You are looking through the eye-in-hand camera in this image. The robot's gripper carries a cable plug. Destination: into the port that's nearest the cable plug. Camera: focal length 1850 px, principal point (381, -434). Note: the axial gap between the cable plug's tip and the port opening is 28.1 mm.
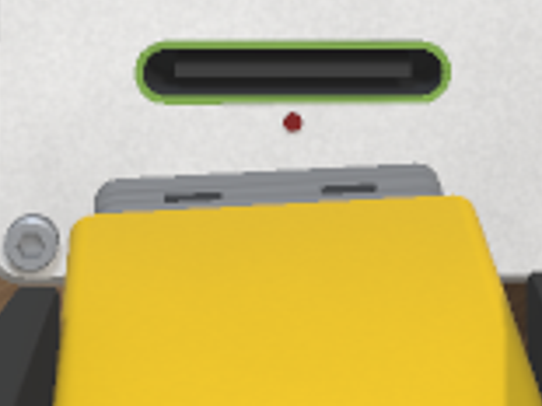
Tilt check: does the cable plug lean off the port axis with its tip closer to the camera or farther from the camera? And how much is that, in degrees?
closer, 7.5°
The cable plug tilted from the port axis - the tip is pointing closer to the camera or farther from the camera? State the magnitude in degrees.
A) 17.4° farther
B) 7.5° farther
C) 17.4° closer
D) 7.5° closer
D
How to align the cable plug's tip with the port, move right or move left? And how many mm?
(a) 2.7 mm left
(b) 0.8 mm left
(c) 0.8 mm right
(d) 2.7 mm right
d
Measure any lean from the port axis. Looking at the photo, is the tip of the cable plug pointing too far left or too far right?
It's pointing too far left.
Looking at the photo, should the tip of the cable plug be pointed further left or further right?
It should be pointed further right.
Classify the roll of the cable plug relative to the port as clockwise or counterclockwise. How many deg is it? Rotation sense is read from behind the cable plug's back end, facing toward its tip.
counterclockwise, 1.4°
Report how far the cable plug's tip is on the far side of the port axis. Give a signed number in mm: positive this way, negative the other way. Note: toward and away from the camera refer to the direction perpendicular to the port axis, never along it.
+3.1
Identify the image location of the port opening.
(293, 72)
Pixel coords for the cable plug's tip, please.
(268, 193)
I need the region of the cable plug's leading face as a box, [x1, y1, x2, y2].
[97, 161, 435, 225]
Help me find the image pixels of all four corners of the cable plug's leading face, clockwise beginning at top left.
(97, 178), (435, 161), (434, 207), (98, 225)
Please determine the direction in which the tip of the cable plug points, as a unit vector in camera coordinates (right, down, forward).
[-0.12, -0.14, 0.98]
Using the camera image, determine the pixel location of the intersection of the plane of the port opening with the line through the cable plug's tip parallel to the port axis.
(269, 101)
